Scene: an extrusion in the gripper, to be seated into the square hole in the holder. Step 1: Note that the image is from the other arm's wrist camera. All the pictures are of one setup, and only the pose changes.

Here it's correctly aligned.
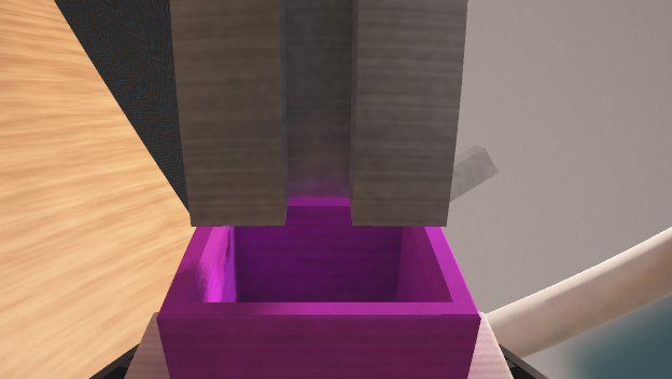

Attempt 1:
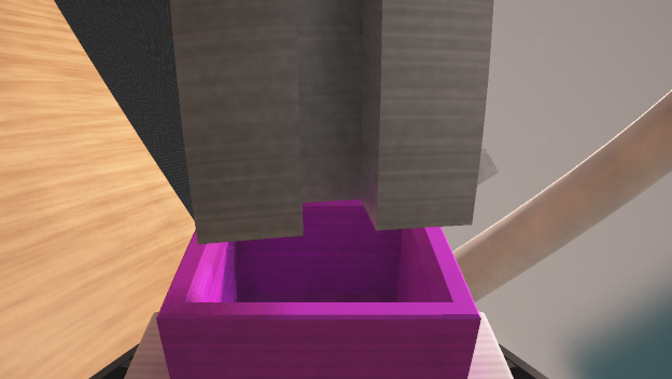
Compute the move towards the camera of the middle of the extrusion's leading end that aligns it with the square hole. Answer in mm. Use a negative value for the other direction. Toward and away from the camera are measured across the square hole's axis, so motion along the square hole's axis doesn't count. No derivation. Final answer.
-5.0
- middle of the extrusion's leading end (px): (321, 181)
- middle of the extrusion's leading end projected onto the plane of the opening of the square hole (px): (321, 254)
